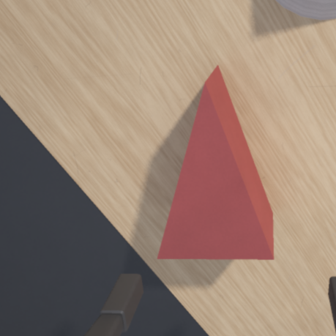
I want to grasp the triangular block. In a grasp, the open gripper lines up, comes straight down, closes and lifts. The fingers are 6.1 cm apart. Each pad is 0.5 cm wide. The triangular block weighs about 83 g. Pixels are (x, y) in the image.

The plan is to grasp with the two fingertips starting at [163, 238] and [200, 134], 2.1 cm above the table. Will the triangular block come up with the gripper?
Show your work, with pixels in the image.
Way in: a finger hits the triangular block at [190, 134].
Answer: No
